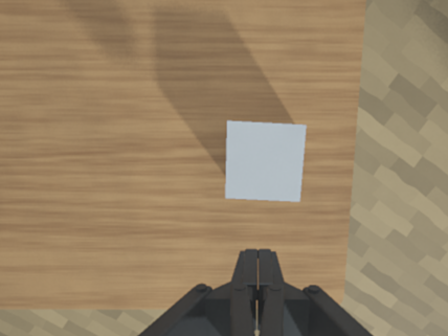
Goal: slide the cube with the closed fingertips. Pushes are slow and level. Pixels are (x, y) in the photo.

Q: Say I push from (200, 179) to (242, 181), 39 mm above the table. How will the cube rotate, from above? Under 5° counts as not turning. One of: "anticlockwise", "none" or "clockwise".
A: anticlockwise
